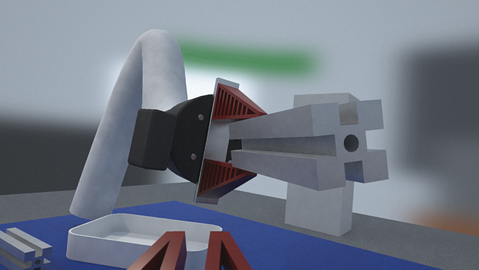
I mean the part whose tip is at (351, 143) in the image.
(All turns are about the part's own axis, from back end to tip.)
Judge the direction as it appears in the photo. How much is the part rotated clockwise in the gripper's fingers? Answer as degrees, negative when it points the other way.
-16

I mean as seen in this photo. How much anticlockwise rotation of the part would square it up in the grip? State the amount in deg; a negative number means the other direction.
-16
